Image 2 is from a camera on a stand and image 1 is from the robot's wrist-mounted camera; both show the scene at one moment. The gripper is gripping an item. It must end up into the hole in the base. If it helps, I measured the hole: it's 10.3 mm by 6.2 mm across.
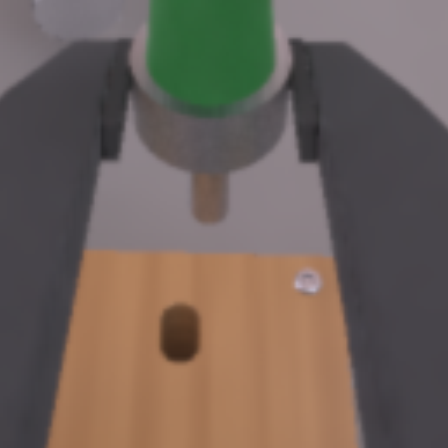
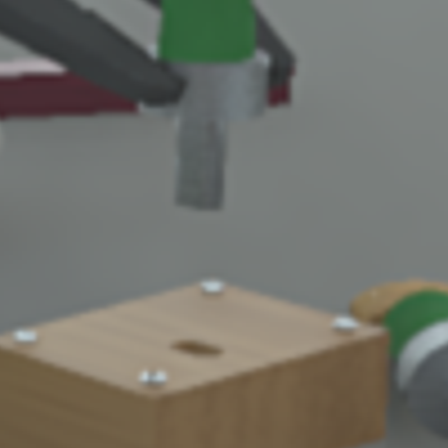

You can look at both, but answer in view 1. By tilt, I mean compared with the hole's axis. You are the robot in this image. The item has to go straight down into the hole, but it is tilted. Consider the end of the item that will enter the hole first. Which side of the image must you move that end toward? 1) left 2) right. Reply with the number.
1

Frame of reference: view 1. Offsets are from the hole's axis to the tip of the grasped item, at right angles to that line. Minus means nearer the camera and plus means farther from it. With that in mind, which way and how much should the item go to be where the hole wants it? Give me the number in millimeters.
-2.7 mm

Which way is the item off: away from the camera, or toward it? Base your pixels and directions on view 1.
away

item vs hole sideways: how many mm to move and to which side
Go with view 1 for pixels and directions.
3.1 mm, left
